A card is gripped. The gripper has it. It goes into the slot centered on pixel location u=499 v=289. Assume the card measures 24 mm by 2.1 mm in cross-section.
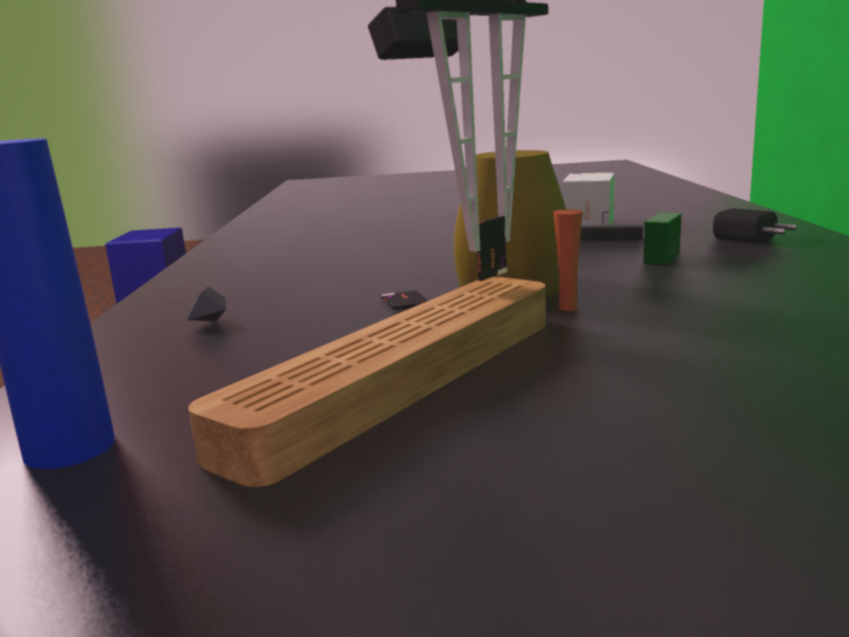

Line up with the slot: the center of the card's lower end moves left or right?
Right
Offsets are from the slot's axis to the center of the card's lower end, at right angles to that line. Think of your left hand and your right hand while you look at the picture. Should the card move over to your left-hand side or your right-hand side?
It should move over to the right-hand side.
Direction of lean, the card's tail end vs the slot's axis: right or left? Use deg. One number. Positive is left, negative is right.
0.7
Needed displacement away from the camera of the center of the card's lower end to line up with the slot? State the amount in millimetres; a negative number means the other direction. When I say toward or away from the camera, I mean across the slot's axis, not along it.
-2.1
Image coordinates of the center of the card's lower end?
(492, 276)
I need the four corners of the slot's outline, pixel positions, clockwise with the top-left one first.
(485, 294), (509, 284), (513, 284), (489, 295)
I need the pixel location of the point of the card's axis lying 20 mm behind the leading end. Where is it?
(491, 241)
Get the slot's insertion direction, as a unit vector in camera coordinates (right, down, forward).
[0.06, 0.95, 0.30]
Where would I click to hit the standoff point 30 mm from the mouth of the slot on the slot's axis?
(498, 236)
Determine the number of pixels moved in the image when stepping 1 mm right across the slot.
1.8
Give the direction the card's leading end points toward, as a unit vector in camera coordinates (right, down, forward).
[0.07, 0.95, 0.29]
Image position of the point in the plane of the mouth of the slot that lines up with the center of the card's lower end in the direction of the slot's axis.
(493, 289)
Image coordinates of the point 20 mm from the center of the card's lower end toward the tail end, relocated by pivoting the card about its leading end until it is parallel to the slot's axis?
(491, 241)
